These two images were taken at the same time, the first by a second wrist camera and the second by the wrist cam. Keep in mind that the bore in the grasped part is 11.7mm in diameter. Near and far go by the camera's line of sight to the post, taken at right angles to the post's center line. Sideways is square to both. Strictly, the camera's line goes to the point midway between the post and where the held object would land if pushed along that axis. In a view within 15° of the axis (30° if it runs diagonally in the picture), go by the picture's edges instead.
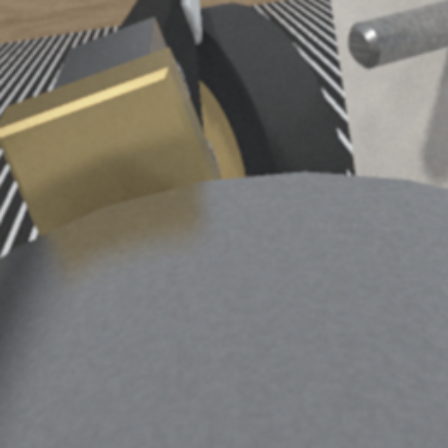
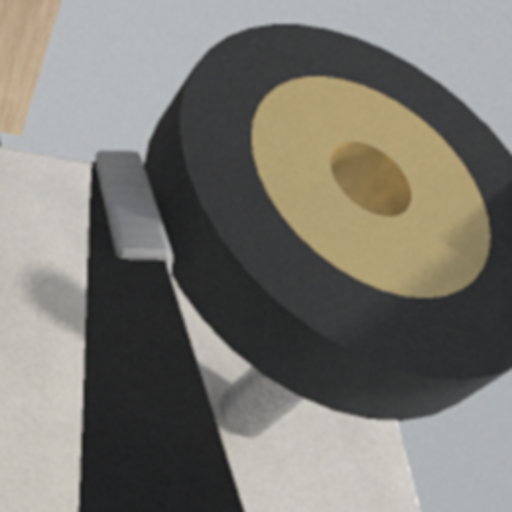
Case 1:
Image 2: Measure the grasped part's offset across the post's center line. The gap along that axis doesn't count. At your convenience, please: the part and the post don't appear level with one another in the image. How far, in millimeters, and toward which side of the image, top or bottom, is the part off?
Toward the top, 12 mm
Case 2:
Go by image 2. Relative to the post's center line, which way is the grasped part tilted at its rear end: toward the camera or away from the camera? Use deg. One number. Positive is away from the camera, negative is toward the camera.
0.3
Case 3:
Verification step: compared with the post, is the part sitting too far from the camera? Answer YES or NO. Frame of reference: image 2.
NO
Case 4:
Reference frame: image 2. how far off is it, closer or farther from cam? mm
closer, 8 mm
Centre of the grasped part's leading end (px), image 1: [258, 144]
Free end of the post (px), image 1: [358, 46]
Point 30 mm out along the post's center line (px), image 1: [227, 82]
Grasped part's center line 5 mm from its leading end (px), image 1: [236, 151]
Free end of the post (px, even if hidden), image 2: [329, 338]
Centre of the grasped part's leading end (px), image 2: [319, 229]
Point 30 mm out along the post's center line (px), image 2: [439, 243]
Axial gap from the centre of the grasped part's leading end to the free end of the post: 24 mm
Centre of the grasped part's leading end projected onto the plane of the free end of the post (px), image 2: [245, 305]
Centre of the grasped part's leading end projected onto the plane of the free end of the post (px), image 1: [357, 114]
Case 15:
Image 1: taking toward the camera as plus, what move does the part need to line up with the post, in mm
+7 mm
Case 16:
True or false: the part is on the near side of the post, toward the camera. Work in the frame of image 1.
False
